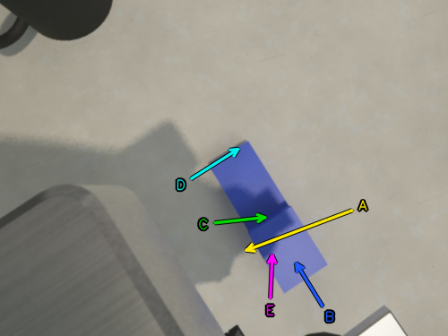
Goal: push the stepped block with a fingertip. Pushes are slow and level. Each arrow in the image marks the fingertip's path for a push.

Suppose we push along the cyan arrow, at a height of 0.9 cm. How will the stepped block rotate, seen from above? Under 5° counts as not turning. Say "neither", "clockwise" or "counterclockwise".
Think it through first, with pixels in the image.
The push goes from (191, 178) to (238, 149).
In the image, it goes mostly right.
The center of mass is at (271, 223).
The push's line passes above the center of mass.
Pushing right, above the center of mass, turns it clockwise.
Answer: clockwise
